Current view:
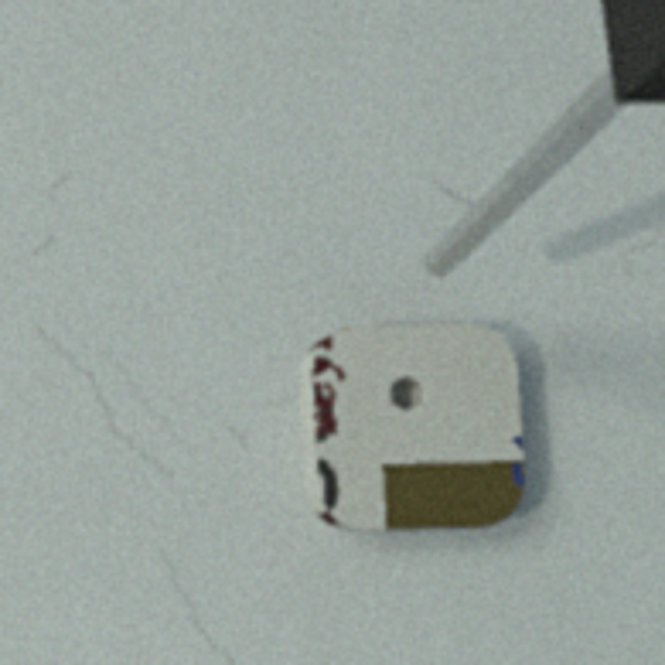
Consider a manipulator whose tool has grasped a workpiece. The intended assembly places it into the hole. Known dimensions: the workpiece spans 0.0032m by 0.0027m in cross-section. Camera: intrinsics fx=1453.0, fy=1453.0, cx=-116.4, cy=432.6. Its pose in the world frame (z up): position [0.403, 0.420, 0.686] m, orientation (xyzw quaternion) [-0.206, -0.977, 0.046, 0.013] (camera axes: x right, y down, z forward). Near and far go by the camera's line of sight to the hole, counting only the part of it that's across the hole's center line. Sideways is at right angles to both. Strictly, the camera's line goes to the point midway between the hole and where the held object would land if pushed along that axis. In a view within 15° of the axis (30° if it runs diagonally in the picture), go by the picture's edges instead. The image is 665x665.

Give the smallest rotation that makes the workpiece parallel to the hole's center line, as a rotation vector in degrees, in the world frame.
[-8, 3, 0]

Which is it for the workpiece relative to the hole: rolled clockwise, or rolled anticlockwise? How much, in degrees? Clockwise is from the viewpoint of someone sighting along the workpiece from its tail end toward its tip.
Can't tell exactly from this view: somewhere between 14 degrees clockwise and 15 degrees anticlockwise. A closer look or another angle would help.

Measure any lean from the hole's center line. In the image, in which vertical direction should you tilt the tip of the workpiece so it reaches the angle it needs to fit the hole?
Up

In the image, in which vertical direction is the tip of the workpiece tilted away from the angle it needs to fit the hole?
Down

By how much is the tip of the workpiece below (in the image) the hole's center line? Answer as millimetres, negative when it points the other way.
-11.2

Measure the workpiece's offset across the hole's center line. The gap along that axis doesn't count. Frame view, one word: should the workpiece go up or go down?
down

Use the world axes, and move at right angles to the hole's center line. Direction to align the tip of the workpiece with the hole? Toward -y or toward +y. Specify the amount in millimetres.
11.1 mm +y

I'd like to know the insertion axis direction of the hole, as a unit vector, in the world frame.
[0.00, 0.00, -1.00]

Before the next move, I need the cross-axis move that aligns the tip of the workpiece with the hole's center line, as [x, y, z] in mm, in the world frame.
[2.8, 11.1, 0.0]
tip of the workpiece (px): (437, 264)
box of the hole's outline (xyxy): [391, 376, 423, 410]
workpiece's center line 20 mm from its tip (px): (521, 181)
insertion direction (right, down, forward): [-0.01, 0.10, 1.00]

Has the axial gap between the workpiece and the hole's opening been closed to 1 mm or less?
no
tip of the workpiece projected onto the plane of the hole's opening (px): (386, 292)
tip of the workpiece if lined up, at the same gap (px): (461, 375)
